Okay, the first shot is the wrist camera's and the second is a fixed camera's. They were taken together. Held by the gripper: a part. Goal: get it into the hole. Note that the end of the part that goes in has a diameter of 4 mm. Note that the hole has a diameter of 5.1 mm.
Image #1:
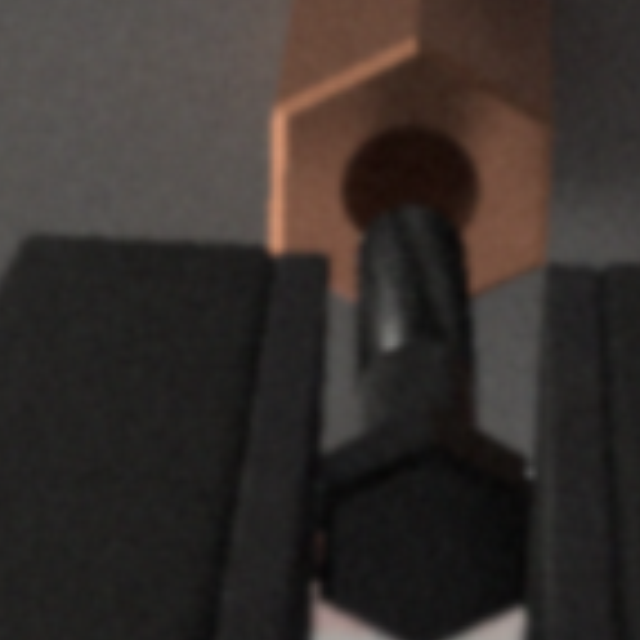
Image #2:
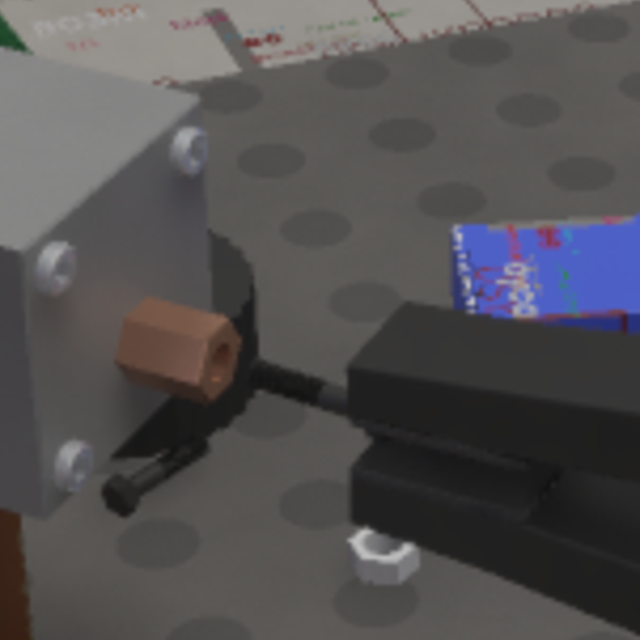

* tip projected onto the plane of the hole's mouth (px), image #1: [415, 193]
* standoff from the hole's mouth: 5 mm
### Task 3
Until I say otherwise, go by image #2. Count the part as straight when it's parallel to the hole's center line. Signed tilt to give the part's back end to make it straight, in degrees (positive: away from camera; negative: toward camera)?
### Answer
-1.8°
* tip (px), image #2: [254, 372]
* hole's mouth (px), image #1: [410, 190]
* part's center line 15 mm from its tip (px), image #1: [421, 465]
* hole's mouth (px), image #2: [220, 361]
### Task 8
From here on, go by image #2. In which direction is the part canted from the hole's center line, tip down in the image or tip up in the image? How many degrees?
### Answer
2.3 degrees up
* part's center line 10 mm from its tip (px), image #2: [322, 394]
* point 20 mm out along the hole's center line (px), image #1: [391, 459]
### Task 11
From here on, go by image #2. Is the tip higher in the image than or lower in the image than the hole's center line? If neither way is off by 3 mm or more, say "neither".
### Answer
neither
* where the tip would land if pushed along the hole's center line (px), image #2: [219, 363]
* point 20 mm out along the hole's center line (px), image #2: [355, 398]
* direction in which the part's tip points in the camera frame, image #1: [-0.06, -0.23, 0.97]
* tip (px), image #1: [411, 253]
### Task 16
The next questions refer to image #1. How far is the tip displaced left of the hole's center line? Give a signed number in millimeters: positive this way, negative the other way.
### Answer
0
